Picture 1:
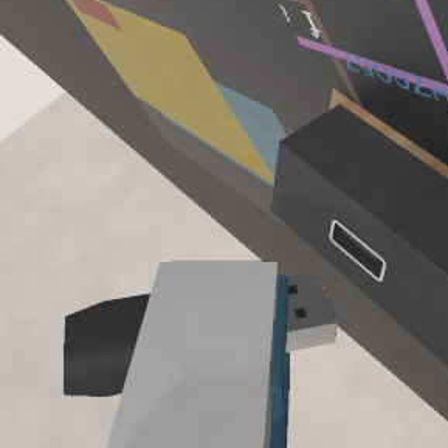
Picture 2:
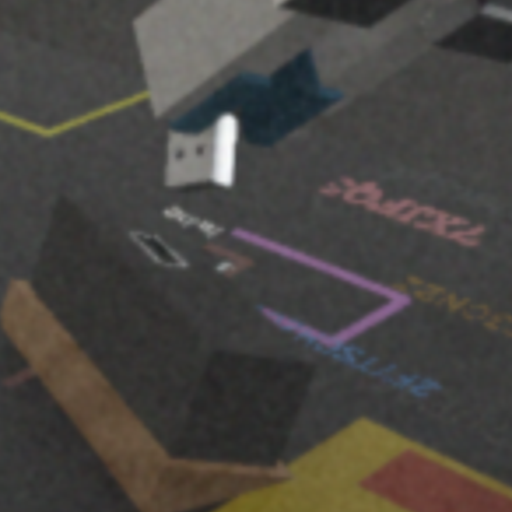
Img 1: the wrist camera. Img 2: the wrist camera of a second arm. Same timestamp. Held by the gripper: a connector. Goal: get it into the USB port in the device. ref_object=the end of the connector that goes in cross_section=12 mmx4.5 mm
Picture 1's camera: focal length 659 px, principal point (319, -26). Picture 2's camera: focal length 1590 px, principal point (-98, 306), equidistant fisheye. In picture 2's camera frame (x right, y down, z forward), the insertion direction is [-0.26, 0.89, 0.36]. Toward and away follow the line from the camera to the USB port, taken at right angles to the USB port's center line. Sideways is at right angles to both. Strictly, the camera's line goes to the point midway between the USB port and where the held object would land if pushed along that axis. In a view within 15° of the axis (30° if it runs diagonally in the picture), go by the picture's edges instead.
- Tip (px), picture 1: (325, 305)
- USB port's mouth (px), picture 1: (356, 250)
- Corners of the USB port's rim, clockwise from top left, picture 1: (335, 221), (383, 262), (379, 279), (331, 238)
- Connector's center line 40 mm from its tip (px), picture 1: (88, 350)
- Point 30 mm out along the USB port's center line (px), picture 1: (241, 351)
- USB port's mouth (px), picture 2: (157, 249)
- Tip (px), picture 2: (197, 187)
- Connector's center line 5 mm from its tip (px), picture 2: (199, 159)
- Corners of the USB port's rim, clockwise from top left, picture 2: (131, 233), (155, 237), (184, 266), (160, 262)
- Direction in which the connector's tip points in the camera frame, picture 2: [-0.11, 0.99, -0.13]
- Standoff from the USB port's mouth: 13.9 mm
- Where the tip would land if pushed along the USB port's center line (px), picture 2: (171, 260)
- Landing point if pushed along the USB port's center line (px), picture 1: (374, 261)

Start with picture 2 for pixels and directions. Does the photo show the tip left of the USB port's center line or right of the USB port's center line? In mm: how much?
Right, 2.9 mm

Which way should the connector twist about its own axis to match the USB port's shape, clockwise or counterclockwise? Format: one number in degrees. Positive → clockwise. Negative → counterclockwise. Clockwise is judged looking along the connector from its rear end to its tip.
10

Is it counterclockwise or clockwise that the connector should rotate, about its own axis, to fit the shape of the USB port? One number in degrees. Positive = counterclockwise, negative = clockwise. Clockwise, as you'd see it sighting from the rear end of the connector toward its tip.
-10

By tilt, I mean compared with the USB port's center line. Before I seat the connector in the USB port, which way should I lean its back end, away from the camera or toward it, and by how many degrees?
Toward the camera, by 27 degrees.

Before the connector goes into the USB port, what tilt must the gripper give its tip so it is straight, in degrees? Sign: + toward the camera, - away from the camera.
-27°

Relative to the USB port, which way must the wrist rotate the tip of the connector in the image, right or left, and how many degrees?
Left, 14 degrees

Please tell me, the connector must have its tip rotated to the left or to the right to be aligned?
To the left.

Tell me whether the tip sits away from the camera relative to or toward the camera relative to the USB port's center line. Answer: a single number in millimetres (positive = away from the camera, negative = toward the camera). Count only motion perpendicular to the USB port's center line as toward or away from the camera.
-3.2

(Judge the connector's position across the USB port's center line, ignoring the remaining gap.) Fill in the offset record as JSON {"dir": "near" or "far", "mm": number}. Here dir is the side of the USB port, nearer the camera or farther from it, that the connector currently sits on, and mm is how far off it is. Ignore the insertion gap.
{"dir": "near", "mm": 3.2}
